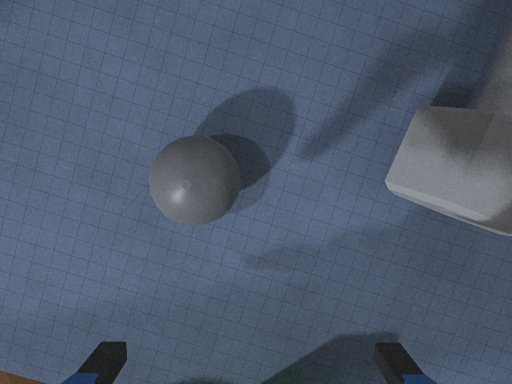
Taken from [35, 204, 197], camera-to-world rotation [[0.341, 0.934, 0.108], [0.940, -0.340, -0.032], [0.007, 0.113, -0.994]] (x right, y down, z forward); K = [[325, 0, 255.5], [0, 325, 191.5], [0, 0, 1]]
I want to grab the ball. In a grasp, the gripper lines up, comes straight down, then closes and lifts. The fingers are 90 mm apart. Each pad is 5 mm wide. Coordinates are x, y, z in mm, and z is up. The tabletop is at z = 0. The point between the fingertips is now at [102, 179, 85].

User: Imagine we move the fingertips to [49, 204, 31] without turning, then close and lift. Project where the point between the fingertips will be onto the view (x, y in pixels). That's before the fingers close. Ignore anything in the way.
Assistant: [262, 179]

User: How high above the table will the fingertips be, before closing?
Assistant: 31 mm

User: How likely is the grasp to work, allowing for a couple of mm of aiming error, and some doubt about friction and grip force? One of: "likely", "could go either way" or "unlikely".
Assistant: unlikely

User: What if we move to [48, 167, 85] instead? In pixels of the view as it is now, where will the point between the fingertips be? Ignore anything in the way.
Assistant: [165, 226]

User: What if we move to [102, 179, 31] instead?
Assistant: [251, 290]

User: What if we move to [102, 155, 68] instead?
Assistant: [198, 345]

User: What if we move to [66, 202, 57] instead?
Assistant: [273, 222]

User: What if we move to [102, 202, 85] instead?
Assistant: [310, 330]
